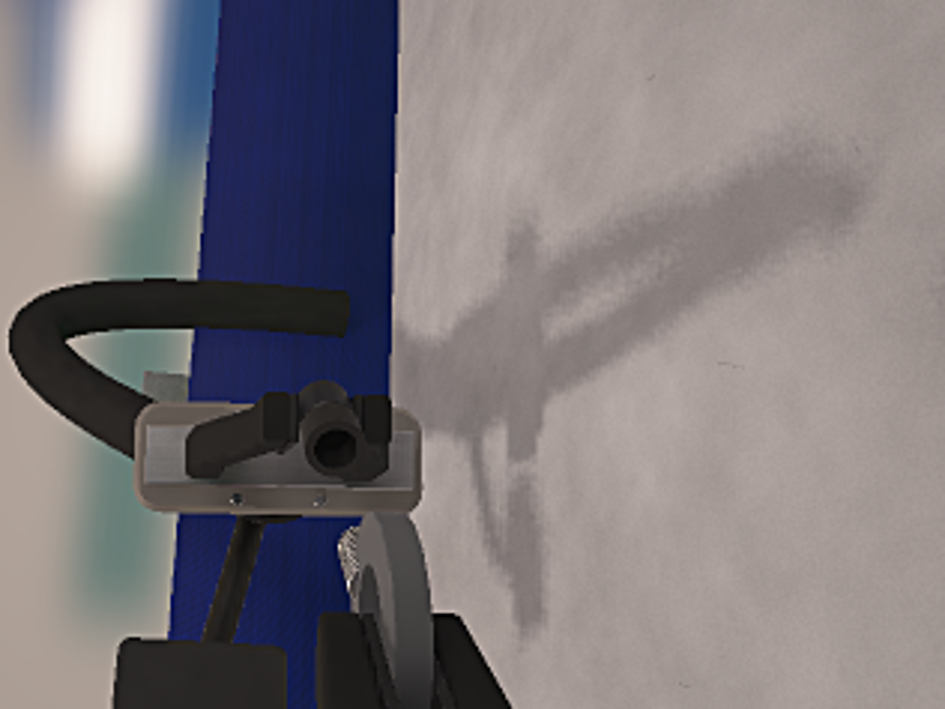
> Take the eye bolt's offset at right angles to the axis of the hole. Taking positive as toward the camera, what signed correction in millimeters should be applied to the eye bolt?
+9.8 mm
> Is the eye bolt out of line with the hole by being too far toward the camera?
No
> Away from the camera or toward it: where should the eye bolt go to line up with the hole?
Toward it
